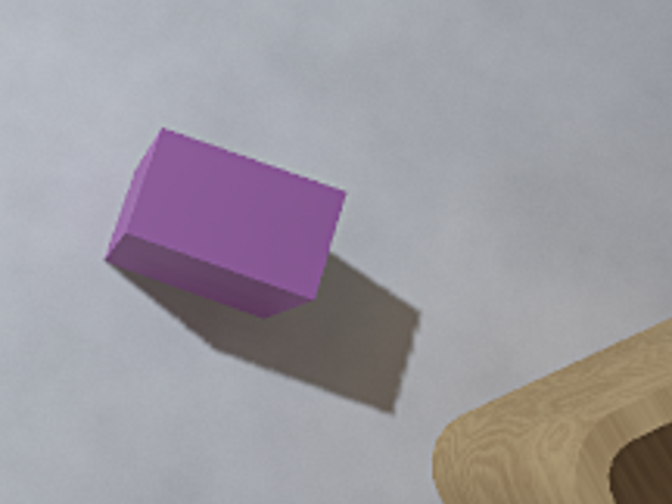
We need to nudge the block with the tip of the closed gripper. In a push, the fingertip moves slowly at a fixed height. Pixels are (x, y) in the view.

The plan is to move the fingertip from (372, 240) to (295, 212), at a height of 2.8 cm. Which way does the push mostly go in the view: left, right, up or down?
left

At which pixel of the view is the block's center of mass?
(216, 229)

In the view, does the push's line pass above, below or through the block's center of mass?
Above it

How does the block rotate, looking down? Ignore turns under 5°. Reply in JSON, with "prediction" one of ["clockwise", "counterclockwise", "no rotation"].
{"prediction": "counterclockwise"}
